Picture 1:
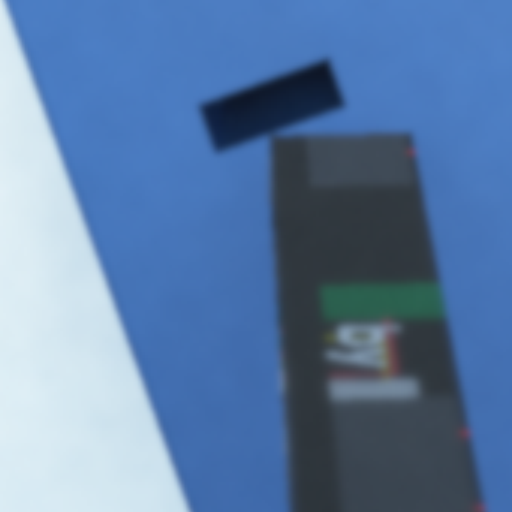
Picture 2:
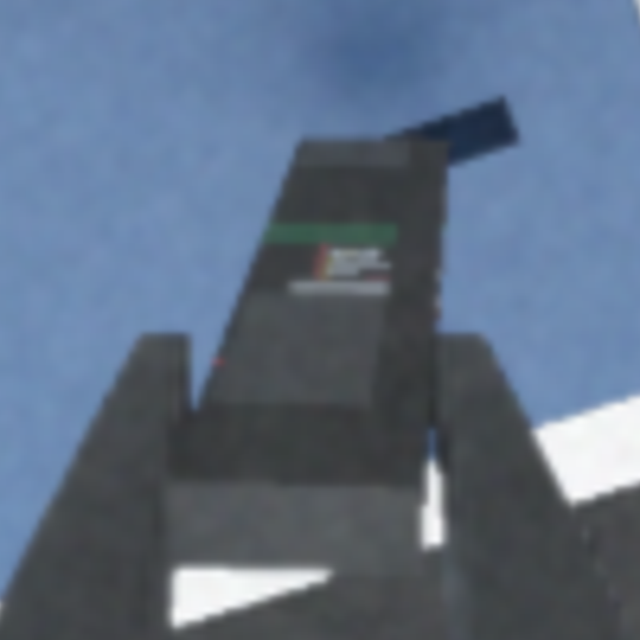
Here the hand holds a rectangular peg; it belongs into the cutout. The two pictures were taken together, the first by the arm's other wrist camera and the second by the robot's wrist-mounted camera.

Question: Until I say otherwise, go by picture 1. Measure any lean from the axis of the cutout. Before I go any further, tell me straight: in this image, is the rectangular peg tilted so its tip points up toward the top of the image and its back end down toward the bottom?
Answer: Yes
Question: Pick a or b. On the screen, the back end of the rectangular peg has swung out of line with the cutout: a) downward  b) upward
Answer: a
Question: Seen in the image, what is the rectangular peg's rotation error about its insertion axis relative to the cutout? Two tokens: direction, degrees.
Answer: clockwise 19.9
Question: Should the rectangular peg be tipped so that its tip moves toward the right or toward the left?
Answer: Its tip should move toward the right.
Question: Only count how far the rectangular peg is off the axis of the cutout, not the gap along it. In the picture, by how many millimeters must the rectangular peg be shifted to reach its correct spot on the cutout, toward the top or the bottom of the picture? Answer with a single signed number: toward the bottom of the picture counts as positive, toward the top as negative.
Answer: -2.0 mm
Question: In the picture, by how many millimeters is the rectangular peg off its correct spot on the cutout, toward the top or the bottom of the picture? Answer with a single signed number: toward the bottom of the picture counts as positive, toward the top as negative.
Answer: +2.0 mm
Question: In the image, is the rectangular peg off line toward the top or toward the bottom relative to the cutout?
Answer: Toward the bottom
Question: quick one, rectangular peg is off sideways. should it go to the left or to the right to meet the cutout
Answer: to the left
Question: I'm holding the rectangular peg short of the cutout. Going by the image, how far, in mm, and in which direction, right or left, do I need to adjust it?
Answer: 5.4 mm, left
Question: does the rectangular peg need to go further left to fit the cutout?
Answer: yes
